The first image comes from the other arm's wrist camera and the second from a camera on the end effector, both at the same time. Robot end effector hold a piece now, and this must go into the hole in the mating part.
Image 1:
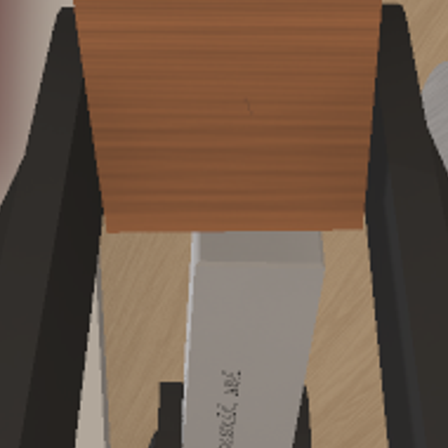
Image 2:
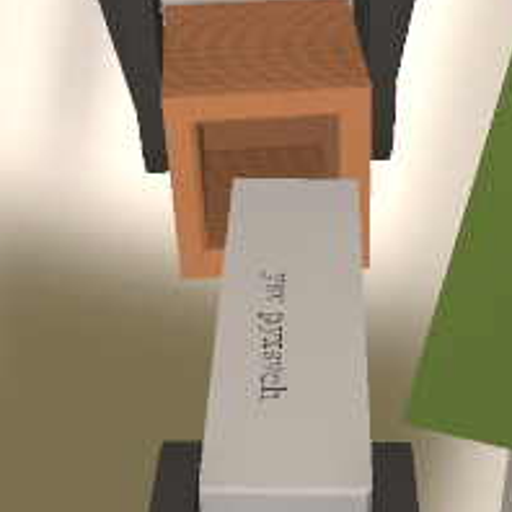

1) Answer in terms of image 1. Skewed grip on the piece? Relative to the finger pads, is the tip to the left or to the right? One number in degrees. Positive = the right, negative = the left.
0
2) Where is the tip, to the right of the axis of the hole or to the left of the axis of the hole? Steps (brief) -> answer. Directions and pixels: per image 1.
Tip at [258, 214], hole at [236, 139]
Gap along the axis ≈ 15.9 mm
Pushed straight in, it lands at [257, 141]
Its miss has a component of 21.7 px to the right
Scale that way ≈ 6.96 px/mm
Offset = 21.7 / 6.96 = 3.1 mm
So: right
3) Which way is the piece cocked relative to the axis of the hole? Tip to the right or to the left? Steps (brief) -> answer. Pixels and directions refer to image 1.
Tip at [258, 214]
50 mm back along its center line: [237, 394]
If it were straight, that would be at [259, 395]
The difference has a component of 22.6 px to the left
At about 5.5 px/mm, that's 22.6 / 5.5 = 4.1 mm
Its back end leans asin(4.1 / 50) = 5° that way, so its tip points to the right
So: right
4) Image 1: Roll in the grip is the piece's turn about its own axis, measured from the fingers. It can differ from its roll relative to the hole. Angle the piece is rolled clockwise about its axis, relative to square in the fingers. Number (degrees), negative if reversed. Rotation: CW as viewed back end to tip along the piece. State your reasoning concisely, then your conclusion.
Across its tip, its midline runs from [199, 213] to [316, 215]
Square in the fingers, that would run from [199, 213] to [316, 215]
So it's rolled about 0°
So: 0
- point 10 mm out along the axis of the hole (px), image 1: [237, 186]
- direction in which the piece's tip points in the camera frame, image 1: [0.08, -0.77, -0.64]
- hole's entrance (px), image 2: [271, 188]
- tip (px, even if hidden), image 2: [296, 232]
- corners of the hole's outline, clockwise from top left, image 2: [196, 126], [340, 119], [340, 244], [207, 252]
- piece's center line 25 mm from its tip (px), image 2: [293, 321]
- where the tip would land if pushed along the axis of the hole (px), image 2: [289, 184]
